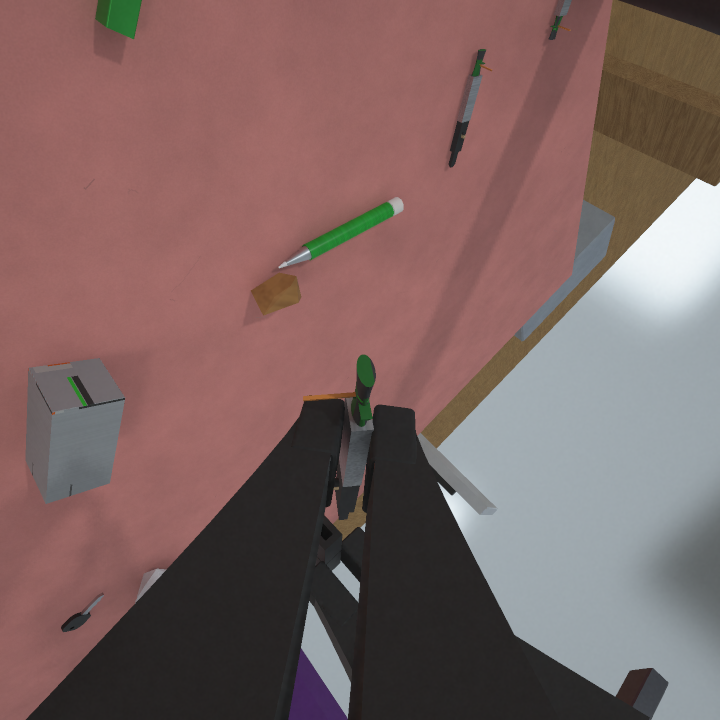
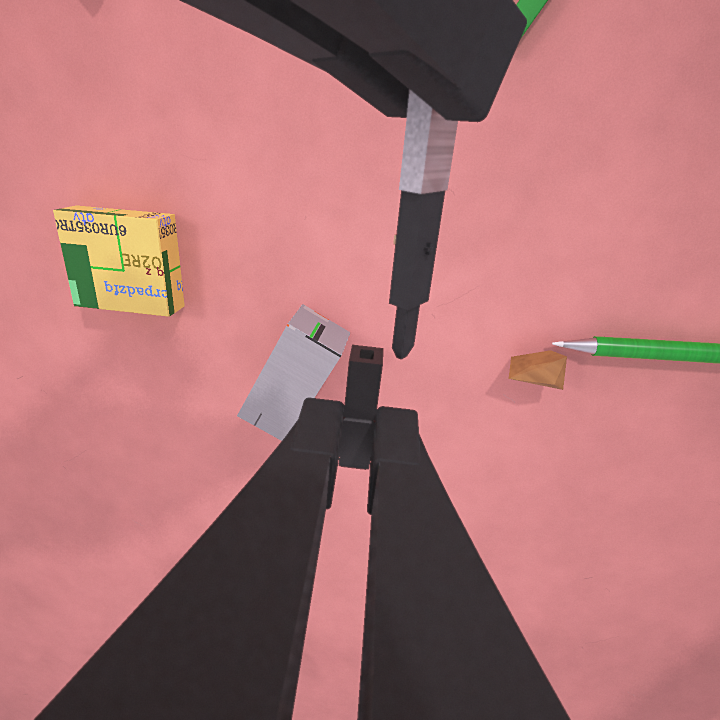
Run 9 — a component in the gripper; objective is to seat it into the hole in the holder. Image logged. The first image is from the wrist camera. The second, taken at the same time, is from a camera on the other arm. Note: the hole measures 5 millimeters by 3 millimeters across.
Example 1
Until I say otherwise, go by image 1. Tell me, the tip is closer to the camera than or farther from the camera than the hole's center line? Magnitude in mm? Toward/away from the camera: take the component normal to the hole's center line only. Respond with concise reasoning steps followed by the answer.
Image 1: tip at [341, 514], hole at [323, 531]
Image 2: tip at [401, 357], hole at [366, 354]
Let g be the gap along the axis, d the offset away from image 1's camera, and s the offset to the right in image 1
s ≈ 5.3 mm
In image 1 it looks 4.7 mm out along the axis: 0.36 g + 0.93 d - 0.05 s = 4.7
In image 2 it looks 0.2 mm out along the axis: 0.92 g + 0.28 d - 0.27 s = 0.2
Solving: g = 0.2 mm, d = 5.3 mm
So: farther, 5.3 mm
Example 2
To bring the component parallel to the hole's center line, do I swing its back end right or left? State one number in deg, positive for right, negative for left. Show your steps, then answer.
Tip at [341, 514]
50 mm back along its center line: [354, 439]
If it were straight, that would be at [348, 427]
The difference has a component of 6.7 px right
At about 4.4 px/mm, that's 6.7 / 4.4 = 1.5 mm
Its back end leans asin(1.5 / 50) = 2° that way, so its tip points left
So: -2
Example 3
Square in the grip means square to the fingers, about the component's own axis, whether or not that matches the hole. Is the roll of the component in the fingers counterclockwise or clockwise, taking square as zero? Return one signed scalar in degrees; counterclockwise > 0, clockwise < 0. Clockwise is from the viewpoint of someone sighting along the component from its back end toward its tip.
15
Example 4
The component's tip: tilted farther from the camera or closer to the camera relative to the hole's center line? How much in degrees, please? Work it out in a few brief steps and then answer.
Tip at [341, 514]
50 mm back along its center line: [354, 439]
If it were straight, that would be at [348, 427]
The difference has a component of 11.7 px closer to the camera
At about 3.76 px/mm, that's 11.7 / 3.76 = 3.1 mm
Its back end leans asin(3.1 / 50) = 4° that way, so its tip points farther from the camera
So: farther, 4°
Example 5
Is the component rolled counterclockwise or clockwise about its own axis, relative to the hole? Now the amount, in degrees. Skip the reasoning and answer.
clockwise, 35°
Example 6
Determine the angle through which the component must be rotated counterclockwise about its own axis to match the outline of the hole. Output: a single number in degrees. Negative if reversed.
35
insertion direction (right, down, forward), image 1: [-0.05, 0.64, 0.77]
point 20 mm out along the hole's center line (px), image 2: [377, 261]
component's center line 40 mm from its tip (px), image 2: [428, 152]
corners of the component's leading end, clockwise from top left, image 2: [396, 357], [402, 354], [407, 356], [401, 359]
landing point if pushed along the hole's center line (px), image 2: [401, 358]
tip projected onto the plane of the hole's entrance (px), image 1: [341, 515]
